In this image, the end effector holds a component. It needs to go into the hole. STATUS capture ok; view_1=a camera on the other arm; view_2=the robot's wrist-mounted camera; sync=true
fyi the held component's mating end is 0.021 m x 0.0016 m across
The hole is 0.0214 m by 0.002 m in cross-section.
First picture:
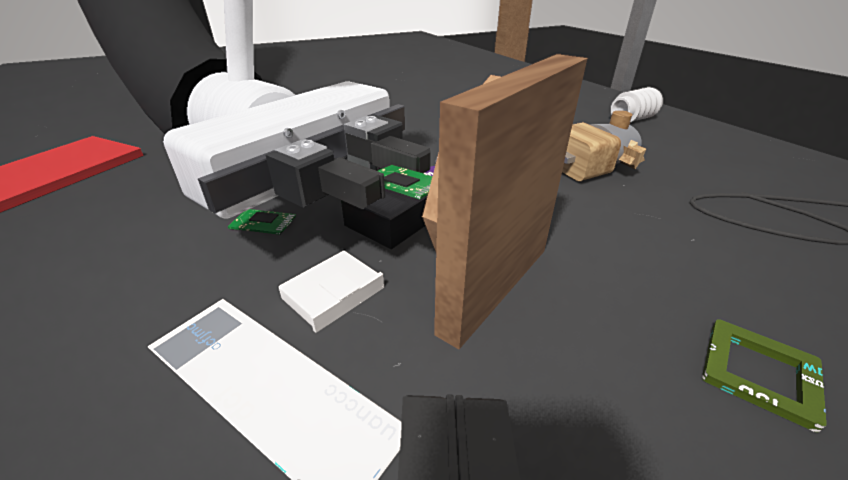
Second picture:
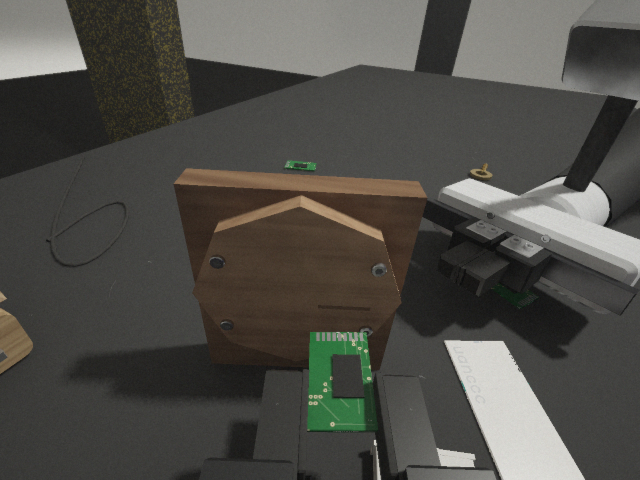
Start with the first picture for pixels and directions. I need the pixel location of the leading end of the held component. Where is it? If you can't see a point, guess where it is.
[435, 189]

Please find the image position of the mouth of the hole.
[456, 202]

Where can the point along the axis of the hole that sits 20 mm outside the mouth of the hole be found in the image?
[418, 188]

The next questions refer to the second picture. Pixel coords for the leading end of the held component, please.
[338, 333]

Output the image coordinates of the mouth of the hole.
[344, 308]

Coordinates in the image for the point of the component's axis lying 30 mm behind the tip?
[341, 416]

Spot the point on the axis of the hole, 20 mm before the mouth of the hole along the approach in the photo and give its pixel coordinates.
[347, 349]

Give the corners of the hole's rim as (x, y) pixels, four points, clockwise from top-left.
[318, 305], [370, 307], [369, 310], [317, 308]

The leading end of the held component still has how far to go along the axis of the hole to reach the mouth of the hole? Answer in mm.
13.2 mm

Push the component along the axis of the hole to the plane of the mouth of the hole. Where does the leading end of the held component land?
[336, 307]

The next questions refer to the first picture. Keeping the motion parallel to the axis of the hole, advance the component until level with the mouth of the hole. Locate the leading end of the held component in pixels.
[460, 198]

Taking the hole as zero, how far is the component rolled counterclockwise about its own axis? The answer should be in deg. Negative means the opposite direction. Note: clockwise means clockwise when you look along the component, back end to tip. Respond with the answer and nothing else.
4

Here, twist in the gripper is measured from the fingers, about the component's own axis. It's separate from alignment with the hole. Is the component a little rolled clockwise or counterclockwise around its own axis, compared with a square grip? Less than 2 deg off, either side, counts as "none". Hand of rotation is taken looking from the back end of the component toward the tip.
counterclockwise

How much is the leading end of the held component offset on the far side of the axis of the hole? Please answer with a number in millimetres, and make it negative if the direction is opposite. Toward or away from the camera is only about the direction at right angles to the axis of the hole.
2.3

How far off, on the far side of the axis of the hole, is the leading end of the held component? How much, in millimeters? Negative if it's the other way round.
2.3

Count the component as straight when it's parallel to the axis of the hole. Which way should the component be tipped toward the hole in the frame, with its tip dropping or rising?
dropping

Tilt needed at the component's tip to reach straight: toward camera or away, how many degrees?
Away, 2°

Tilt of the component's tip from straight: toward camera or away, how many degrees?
Toward, 2°
